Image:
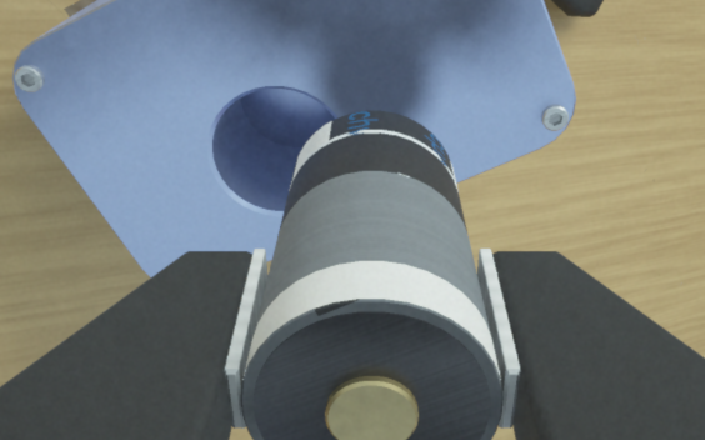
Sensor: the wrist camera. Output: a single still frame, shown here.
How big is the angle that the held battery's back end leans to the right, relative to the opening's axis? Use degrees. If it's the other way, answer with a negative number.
-0.4
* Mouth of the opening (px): (279, 154)
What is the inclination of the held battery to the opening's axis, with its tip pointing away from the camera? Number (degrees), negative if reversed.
0.4
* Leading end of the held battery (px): (373, 185)
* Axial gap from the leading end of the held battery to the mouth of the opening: 24.8 mm
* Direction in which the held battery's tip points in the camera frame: [0.01, -0.45, 0.90]
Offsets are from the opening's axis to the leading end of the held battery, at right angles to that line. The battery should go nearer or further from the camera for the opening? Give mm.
Further, 8.5 mm.
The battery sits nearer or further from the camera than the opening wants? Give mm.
Nearer, 8.5 mm.
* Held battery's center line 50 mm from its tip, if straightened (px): (374, 412)
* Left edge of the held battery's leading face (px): (293, 173)
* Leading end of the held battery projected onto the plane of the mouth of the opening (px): (373, 127)
